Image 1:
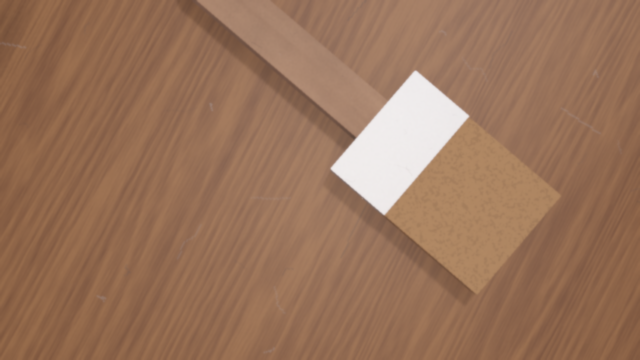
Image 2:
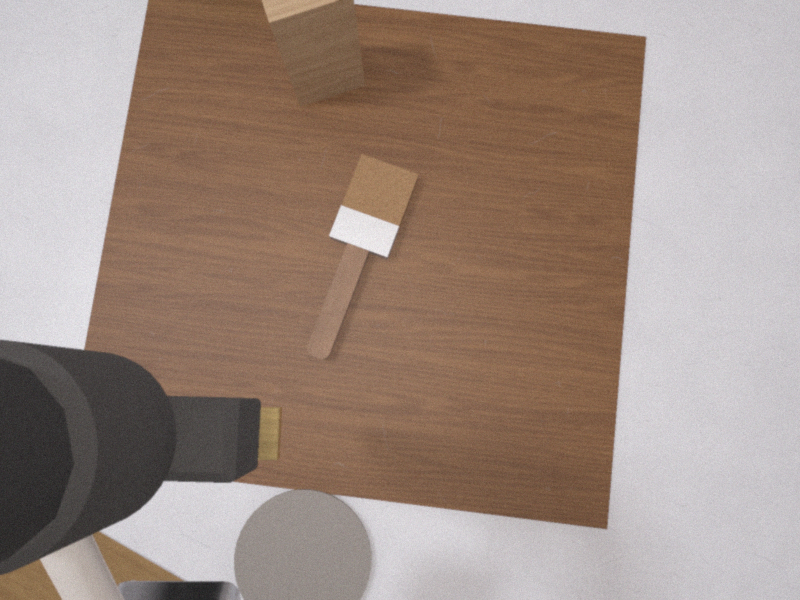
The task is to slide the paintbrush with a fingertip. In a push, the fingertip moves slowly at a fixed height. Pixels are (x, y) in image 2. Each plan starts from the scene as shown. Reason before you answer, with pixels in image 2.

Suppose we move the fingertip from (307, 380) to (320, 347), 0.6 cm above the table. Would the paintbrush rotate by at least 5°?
Center of mass: (361, 241)
The line of the push goes through the center of mass.
That leaves almost no lever to turn it.
Answer: No

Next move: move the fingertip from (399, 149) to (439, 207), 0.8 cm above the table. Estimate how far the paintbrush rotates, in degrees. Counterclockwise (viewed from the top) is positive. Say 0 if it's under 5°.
Center of mass: (361, 241)
Looking along the push, its line passes 6.7 cm left of the center of mass.
Pushing on the left turns it clockwise.
Answer: -22

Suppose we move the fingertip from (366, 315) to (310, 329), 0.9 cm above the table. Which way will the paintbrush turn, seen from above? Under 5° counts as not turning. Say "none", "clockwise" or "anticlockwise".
Center of mass: (361, 241)
Looking along the push, its line passes 5.8 cm left of the center of mass.
Pushing on the left turns it clockwise.
Answer: clockwise

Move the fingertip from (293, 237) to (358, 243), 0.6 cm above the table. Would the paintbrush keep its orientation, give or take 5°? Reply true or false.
Center of mass: (361, 241)
Looking along the push, its line passes 0.1 cm right of the center of mass.
That leaves almost no lever to turn it.
Answer: true

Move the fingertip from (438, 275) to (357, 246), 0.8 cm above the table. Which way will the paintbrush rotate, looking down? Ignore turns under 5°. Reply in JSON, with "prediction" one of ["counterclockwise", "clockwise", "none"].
Center of mass: (361, 241)
Looking along the push, its line passes 0.5 cm left of the center of mass.
Pushing on the left turns it clockwise.
Answer: {"prediction": "clockwise"}

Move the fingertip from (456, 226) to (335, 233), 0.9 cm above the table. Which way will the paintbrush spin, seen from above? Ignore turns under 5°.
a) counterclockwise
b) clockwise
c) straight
Center of mass: (361, 241)
Looking along the push, its line passes 0.7 cm right of the center of mass.
Pushing on the right turns it counterclockwise.
Answer: a
